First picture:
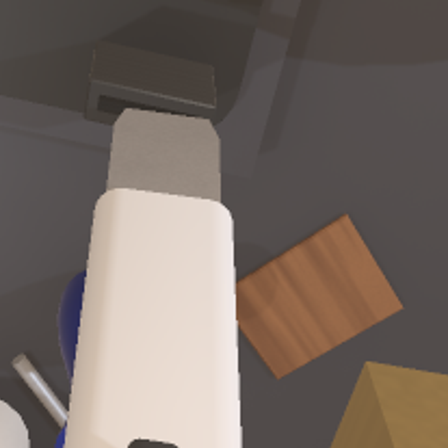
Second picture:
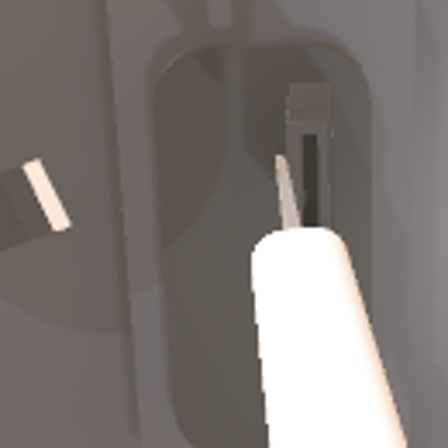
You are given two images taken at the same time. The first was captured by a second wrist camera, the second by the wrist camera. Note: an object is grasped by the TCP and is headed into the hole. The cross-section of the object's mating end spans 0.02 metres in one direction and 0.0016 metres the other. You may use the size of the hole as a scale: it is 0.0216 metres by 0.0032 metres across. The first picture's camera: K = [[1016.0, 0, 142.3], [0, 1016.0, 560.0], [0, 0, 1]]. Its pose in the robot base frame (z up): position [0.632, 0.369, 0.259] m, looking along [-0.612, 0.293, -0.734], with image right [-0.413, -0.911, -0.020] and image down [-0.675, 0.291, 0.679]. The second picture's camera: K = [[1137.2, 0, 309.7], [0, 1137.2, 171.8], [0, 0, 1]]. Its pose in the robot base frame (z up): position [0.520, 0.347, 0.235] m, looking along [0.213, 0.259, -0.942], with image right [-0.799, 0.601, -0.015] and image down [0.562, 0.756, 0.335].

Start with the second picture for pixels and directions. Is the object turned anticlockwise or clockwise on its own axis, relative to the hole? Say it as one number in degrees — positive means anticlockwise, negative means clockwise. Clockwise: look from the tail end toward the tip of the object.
4
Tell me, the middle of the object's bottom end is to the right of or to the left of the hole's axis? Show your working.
Tip at [283, 200], hole at [309, 191]
Gap along the axis ≈ 11.3 mm
Pushed straight in, it lands at [285, 177]
Its miss has a component of 24.6 px to the left
Scale that way ≈ 5.6 px/mm
Offset = 24.6 / 5.6 = 4.4 mm
Final answer: Left
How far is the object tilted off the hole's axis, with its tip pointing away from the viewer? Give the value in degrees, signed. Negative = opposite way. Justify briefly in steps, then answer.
Tip at [283, 200]
50 mm back along its center line: [310, 337]
If it were straight, that would be at [269, 341]
The difference has a component of 5.0 px toward the viewer
At about 6.99 px/mm, that's 5.0 / 6.99 = 0.7 mm
Its tail end leans asin(0.7 / 50) = 1° that way, so its tip points away from the viewer
Final answer: 1
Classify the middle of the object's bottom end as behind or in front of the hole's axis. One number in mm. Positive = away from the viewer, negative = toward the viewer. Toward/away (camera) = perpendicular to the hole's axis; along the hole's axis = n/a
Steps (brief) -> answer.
The second picture: tip at [283, 200], hole at [309, 191]
The first picture: tip at [167, 115], hole at [149, 113]
Let g be the gap along the axis, d the offset away from the second picture's camera, and s the offset to the right in the second picture
s ≈ -4.4 mm
In the second picture it looks 1.6 mm out along the axis: 0.35 g + 0.94 d + 0.03 s = 1.6
In the first picture it looks 0.2 mm out along the axis: 0.33 g - 0.24 d + 0.92 s = 0.2
Solving: g = 11.2 mm, d = -2.3 mm
Final answer: -2.3
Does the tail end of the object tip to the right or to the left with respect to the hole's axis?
Right
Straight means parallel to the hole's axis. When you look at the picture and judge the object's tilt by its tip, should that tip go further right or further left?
The tip should go further right.
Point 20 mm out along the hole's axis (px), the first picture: [148, 151]
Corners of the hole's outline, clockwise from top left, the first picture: [99, 94], [202, 117], [199, 132], [96, 110]
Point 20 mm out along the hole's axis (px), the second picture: [307, 235]
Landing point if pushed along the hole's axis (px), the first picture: [167, 95]
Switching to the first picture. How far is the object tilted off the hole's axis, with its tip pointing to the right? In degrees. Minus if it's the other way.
1
